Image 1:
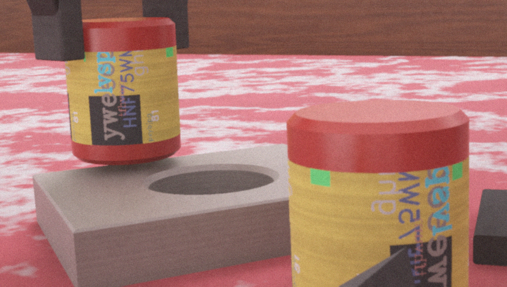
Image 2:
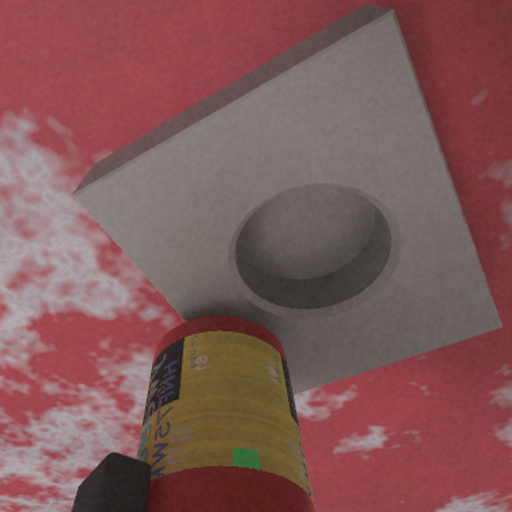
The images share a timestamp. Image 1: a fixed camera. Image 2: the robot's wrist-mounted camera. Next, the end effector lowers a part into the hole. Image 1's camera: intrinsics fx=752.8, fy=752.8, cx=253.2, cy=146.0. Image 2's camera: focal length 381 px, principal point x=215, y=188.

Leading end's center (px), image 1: x=127, y=154
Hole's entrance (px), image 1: x=211, y=177
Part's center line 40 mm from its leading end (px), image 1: x=120, y=44
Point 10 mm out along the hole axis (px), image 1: x=209, y=148
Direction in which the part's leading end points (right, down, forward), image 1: [0.03, 0.98, 0.20]
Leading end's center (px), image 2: x=219, y=357
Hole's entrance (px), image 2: x=313, y=258
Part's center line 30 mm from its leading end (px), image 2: x=220, y=469
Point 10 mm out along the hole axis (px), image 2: x=321, y=285
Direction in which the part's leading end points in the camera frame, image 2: [0.00, -0.47, 0.88]
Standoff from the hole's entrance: 4 mm
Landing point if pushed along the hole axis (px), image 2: x=219, y=347
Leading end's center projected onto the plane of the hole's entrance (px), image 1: x=128, y=164
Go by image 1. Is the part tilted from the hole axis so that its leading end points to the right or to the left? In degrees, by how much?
Left, 0.7°
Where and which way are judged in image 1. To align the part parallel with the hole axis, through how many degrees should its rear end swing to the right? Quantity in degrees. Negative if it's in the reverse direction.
-0.7
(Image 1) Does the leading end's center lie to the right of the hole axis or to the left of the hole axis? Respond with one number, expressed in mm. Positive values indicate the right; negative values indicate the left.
-28
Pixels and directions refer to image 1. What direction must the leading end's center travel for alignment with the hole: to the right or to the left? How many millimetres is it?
Right, 28 mm
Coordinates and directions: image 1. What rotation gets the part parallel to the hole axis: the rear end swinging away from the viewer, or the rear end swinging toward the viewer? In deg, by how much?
Away, 1.5°
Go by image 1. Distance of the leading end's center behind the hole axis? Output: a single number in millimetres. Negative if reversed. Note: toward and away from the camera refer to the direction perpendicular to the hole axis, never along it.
+33
